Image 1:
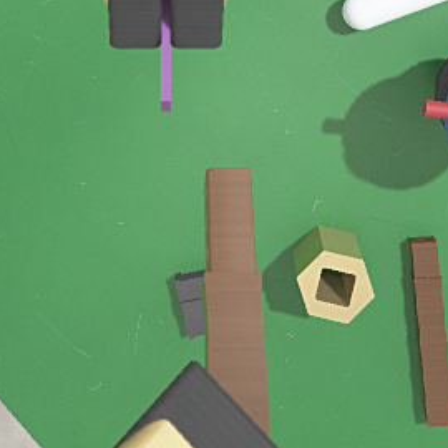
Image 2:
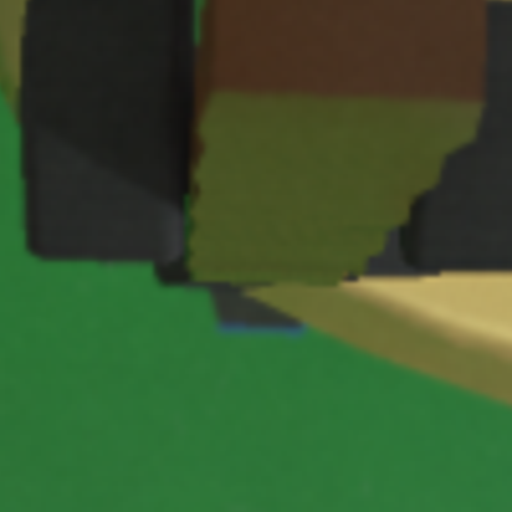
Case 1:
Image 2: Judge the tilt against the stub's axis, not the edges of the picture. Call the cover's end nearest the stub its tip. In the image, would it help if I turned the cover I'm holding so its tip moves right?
Yes

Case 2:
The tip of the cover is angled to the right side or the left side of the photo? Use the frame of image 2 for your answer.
It is angled to the left side.

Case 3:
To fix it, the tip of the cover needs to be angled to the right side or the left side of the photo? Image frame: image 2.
It needs to be angled to the right side.

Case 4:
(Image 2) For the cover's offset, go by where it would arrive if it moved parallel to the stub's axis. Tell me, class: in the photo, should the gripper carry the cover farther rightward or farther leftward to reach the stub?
It should carry it farther leftward.

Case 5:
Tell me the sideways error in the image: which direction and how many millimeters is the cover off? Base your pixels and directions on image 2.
Right, 1.6 mm

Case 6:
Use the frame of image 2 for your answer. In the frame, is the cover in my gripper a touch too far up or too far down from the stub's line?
down

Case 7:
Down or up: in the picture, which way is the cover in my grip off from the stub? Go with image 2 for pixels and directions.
down
